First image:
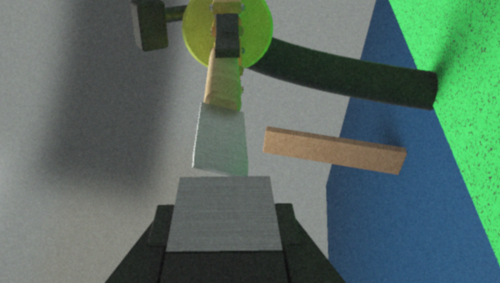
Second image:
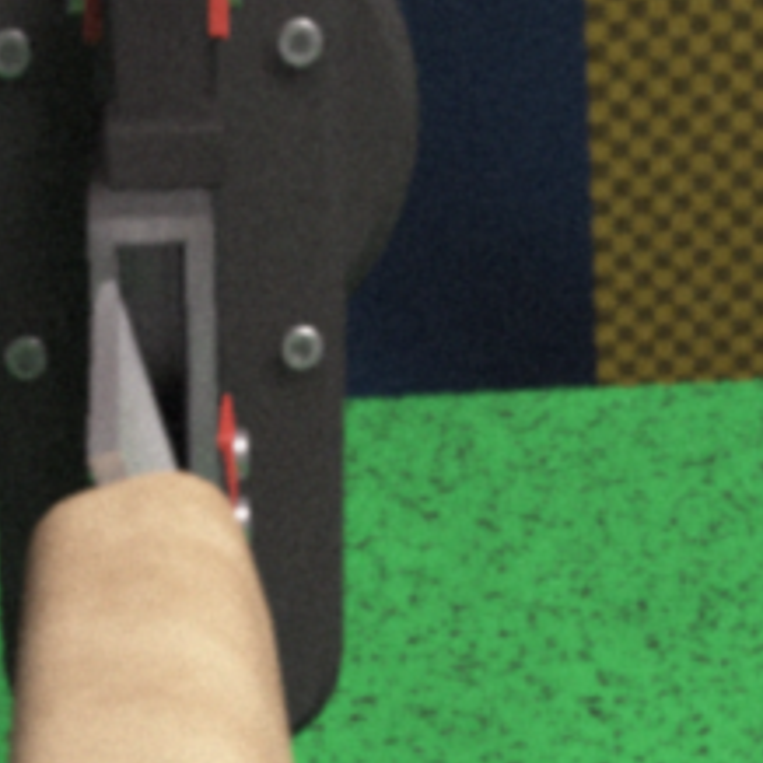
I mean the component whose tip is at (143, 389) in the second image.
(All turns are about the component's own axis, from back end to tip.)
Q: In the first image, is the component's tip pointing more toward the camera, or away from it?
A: toward
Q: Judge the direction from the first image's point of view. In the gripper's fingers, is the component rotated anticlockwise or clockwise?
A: clockwise
